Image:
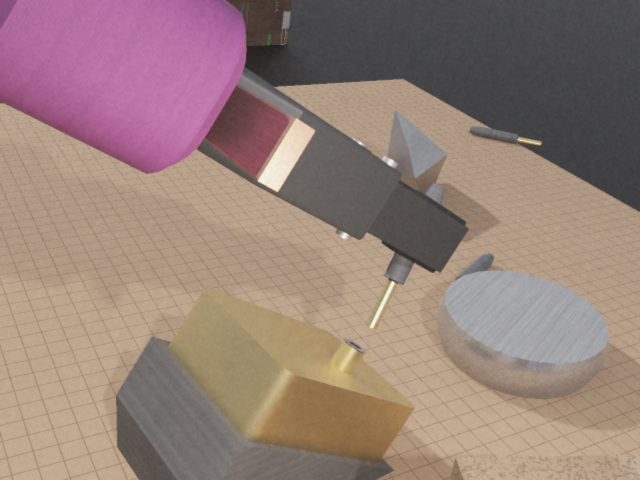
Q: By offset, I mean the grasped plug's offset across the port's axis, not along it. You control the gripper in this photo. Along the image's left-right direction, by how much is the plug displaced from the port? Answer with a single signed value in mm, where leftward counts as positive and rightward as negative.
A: -1.2 mm
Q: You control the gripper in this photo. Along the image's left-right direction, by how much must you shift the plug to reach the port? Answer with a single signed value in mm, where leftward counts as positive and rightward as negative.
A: +1.2 mm
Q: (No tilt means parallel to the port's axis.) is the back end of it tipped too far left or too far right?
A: left
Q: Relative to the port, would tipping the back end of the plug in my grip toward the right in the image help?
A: Yes
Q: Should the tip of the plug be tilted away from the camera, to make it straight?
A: Yes
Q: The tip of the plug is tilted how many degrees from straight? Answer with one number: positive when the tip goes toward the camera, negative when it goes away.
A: +8°
